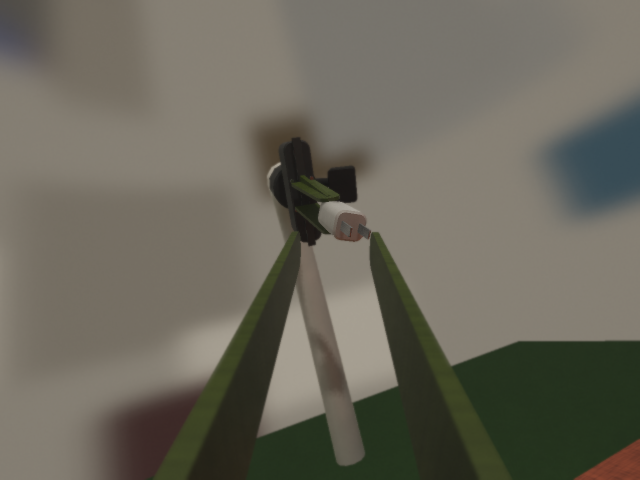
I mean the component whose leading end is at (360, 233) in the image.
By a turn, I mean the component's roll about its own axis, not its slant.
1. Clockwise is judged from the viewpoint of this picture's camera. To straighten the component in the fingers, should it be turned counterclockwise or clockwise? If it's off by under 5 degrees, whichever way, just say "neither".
counterclockwise

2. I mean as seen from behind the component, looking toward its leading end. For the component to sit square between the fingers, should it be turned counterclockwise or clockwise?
clockwise
